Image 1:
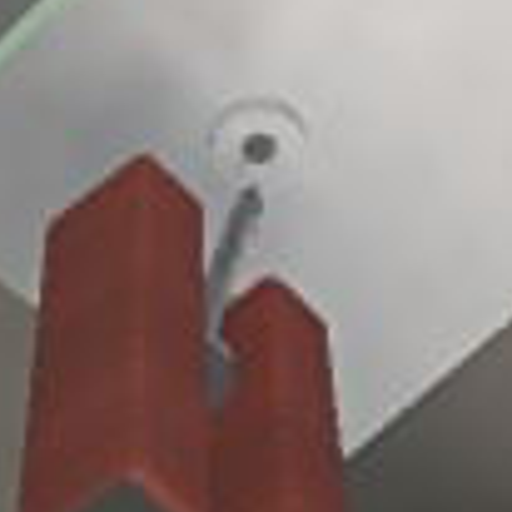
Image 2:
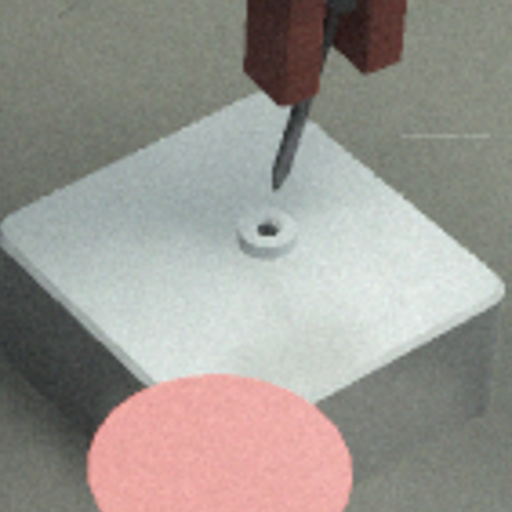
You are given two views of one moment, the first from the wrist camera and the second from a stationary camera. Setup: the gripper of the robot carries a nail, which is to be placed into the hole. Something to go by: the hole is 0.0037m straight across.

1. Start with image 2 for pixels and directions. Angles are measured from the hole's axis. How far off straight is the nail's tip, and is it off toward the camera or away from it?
9°, toward the camera
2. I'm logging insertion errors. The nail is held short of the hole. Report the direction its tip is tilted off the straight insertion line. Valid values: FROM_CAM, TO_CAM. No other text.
TO_CAM
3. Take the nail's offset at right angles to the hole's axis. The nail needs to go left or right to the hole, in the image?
Left
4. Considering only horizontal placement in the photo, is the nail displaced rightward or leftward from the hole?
It's displaced rightward.
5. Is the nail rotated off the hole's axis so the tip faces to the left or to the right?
Left
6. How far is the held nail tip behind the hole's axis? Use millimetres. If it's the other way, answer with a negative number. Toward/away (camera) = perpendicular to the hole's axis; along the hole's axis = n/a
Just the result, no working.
0.8
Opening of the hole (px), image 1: (259, 152)
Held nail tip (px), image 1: (254, 186)
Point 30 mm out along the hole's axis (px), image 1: (272, 321)
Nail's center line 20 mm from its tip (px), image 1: (227, 265)
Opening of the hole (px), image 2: (267, 227)
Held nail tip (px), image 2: (274, 191)
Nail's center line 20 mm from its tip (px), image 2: (303, 101)
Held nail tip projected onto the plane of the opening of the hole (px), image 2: (272, 224)
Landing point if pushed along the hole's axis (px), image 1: (251, 145)
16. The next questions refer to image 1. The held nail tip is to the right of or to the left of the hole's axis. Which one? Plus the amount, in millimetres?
0.8 mm left
